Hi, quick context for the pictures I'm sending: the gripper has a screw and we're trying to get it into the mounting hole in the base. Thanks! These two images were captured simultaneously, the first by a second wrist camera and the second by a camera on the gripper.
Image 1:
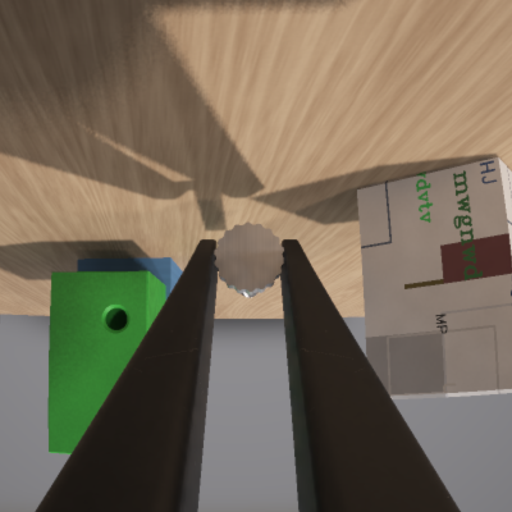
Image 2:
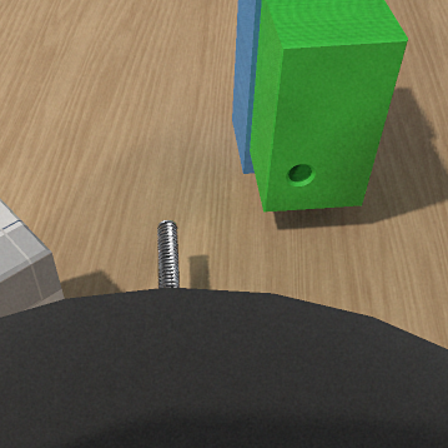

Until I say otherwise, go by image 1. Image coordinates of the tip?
(249, 287)

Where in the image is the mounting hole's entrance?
(115, 318)

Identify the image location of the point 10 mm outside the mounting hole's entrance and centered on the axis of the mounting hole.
(106, 315)

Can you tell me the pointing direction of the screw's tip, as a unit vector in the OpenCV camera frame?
[0.02, 0.27, 0.96]

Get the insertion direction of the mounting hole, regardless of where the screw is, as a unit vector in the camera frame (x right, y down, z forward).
[0.06, 0.27, 0.96]

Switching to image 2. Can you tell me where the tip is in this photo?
(167, 226)

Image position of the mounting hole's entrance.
(300, 175)

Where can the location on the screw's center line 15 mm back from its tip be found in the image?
(168, 265)

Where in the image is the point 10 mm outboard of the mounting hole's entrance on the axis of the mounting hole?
(307, 198)

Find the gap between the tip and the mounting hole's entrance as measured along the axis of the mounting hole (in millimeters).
10.1 mm

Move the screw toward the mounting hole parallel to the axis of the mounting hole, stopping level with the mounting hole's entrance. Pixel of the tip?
(165, 202)

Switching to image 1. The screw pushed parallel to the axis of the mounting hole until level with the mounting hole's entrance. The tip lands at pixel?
(250, 292)

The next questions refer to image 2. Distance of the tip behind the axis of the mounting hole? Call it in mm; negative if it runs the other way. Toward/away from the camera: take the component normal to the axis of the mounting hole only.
0.2

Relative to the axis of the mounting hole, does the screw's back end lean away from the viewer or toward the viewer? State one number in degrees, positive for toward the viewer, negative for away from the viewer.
1

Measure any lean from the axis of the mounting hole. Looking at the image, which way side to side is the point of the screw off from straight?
Right

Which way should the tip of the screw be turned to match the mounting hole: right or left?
Left

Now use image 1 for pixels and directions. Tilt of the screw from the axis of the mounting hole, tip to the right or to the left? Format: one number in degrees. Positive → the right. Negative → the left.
-2

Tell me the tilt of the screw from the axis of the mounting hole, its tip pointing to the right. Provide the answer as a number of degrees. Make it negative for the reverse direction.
-2
